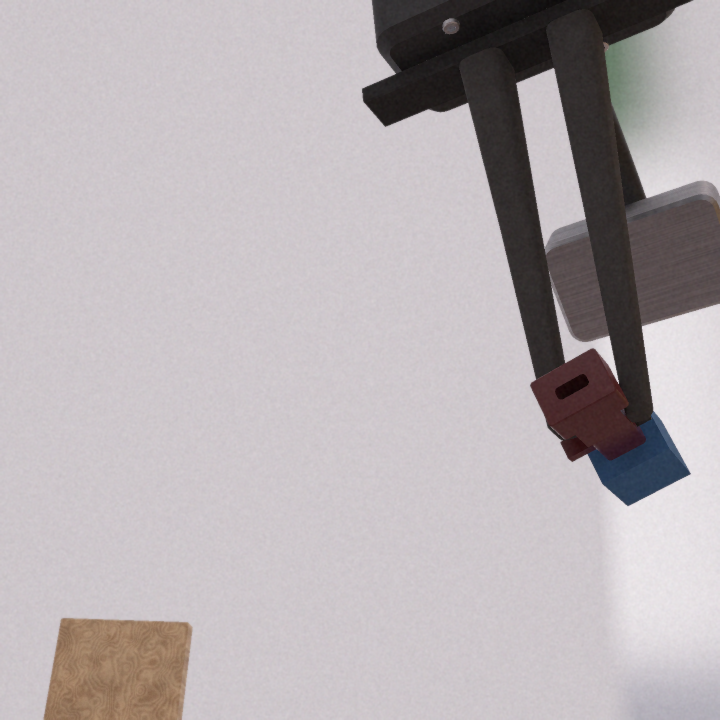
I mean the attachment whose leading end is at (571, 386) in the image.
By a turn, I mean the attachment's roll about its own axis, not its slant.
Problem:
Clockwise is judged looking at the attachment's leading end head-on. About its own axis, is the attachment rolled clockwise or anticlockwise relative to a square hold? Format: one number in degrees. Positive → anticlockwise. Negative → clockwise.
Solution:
15
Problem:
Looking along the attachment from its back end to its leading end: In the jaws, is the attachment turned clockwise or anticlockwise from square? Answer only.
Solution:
clockwise
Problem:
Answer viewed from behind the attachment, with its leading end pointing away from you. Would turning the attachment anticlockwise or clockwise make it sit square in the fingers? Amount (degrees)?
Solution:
anticlockwise, 15 degrees
